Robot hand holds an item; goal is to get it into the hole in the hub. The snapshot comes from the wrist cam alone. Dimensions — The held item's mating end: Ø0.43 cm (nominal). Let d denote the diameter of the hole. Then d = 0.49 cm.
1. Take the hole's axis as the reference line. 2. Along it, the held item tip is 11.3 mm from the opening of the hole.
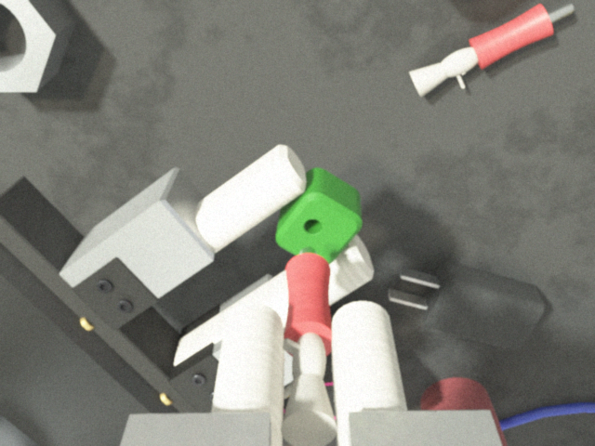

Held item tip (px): (308, 251)
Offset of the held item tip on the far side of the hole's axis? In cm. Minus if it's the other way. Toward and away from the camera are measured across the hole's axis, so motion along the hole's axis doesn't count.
0.04
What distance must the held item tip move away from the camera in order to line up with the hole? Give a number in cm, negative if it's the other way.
-0.04
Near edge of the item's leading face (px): (308, 246)
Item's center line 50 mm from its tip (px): (308, 404)
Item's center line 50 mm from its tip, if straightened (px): (296, 405)
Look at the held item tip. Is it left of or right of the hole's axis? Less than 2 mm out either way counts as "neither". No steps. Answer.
neither
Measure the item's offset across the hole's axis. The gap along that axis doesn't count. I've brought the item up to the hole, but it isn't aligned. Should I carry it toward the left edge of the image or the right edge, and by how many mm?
The right edge, 0.7 mm
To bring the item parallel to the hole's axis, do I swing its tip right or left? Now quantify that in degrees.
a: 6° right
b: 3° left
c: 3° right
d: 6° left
c
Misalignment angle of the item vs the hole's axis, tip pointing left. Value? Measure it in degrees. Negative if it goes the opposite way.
3
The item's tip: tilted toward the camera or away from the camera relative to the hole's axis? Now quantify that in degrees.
Away, 1°
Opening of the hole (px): (312, 227)
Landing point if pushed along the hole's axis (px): (310, 228)
